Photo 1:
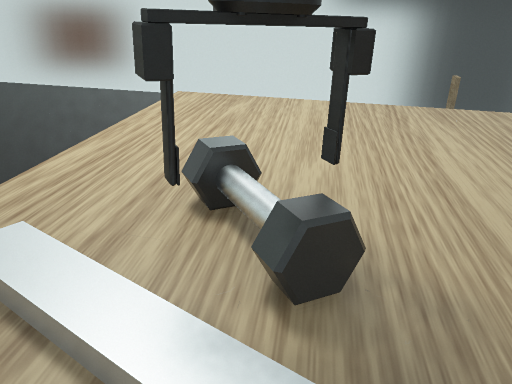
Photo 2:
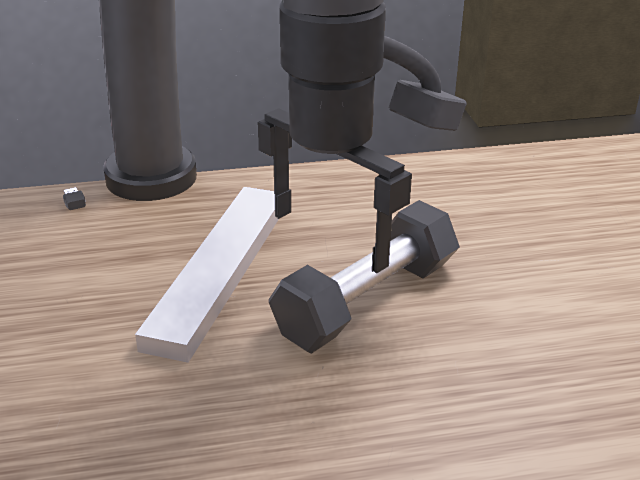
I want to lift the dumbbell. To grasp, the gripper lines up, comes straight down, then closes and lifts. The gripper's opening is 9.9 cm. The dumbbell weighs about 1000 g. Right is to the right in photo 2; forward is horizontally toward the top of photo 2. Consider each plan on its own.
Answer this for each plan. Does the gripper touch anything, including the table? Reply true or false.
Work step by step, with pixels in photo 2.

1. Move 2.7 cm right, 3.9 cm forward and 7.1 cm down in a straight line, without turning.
Path of the gripper's tip: (329, 240) to (359, 284)
Height above the table: 6.3 cm to -0.8 cm
After 7.6 cm, a finger hits the table at (408, 303).
Answer: true

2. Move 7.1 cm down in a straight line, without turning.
Path of the gripper's tip: (329, 240) to (328, 314)
Height above the table: 6.3 cm to -0.9 cm
After 6.4 cm, a finger hits the table at (381, 331).
Answer: true

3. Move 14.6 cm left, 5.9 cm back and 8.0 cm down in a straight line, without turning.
Path of the gripper's tip: (329, 240) to (135, 371)
Height above the table: 6.3 cm to -1.7 cm
After 4.0 cm, a finger hits the dumbbell at (325, 302).
Answer: true
